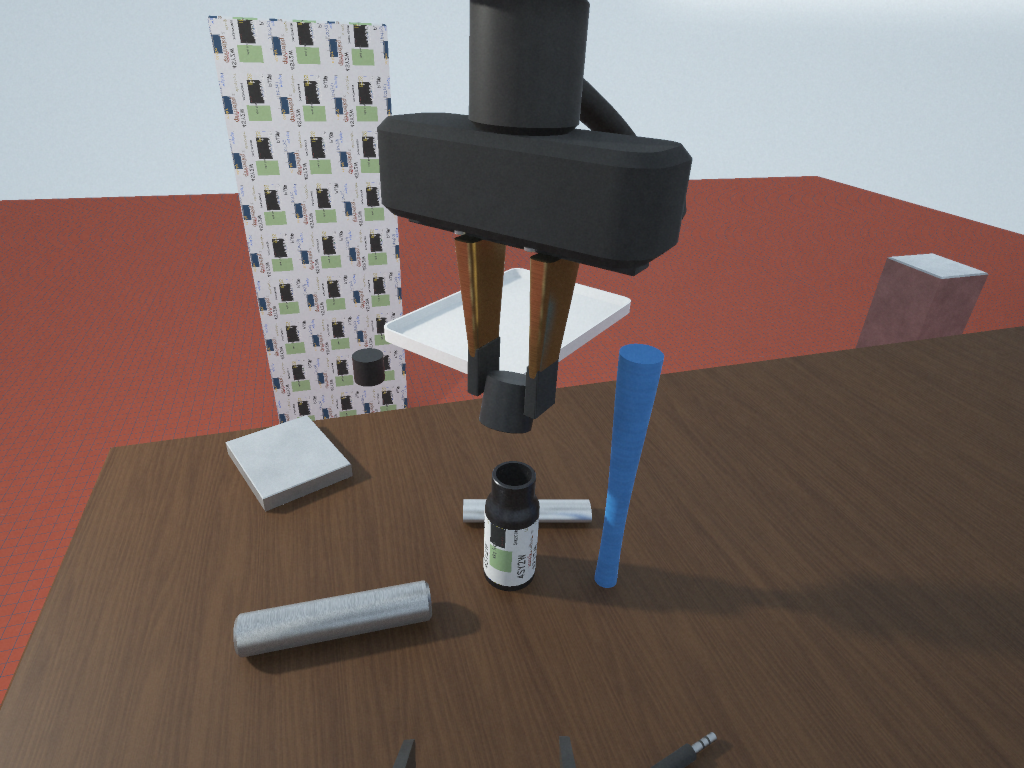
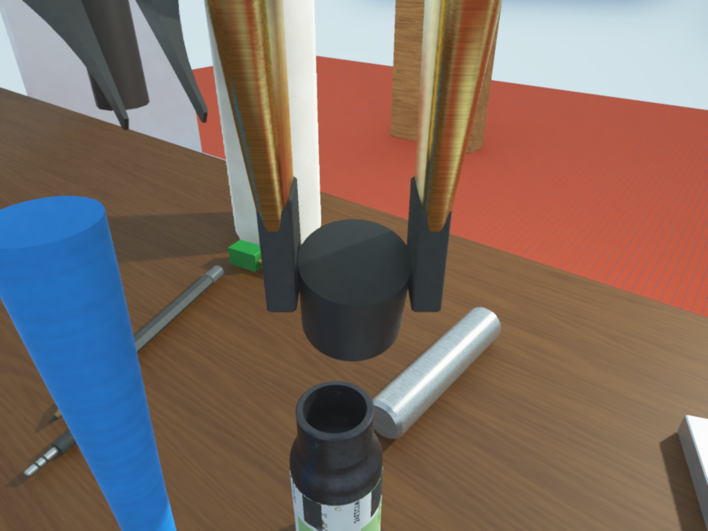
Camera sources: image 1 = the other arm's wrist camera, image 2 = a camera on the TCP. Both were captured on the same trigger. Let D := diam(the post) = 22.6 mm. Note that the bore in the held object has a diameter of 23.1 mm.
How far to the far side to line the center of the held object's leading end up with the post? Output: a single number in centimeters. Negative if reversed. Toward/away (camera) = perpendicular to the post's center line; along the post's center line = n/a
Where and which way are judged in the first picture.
-0.03
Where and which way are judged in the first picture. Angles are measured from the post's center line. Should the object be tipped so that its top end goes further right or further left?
left
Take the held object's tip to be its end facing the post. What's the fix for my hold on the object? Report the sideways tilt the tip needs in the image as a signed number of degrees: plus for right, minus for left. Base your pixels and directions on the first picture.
8°
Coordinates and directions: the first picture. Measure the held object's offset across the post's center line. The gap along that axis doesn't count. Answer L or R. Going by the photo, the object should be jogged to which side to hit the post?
R
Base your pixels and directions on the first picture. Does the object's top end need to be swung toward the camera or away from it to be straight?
The top end needs to be swung toward the camera.
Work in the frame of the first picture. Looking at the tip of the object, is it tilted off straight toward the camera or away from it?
Toward
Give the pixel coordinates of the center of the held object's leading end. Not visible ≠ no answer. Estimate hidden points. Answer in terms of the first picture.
[505, 424]
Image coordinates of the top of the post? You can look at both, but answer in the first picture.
[514, 474]
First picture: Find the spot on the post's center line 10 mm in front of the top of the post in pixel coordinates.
[514, 458]
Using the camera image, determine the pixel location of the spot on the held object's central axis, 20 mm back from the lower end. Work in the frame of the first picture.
[512, 384]
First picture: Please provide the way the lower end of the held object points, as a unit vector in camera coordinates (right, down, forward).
[-0.18, 0.96, 0.21]
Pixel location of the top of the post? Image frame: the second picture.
[334, 407]
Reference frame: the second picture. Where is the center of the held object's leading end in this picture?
[351, 318]
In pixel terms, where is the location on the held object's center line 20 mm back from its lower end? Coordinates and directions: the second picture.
[354, 269]
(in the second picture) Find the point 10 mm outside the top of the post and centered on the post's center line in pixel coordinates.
[334, 382]
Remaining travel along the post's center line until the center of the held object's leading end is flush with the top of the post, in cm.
3.00 cm
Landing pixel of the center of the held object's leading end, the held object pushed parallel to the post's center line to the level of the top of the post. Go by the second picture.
[351, 400]
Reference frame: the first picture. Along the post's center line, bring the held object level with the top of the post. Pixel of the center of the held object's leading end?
[503, 473]
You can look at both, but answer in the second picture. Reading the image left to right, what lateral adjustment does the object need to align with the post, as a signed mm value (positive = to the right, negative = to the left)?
-4.9 mm
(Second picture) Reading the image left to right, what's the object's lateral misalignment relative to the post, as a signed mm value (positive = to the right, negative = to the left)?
+4.9 mm
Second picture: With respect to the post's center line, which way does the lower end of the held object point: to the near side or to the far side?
Far side
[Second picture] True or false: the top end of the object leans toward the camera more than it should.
True
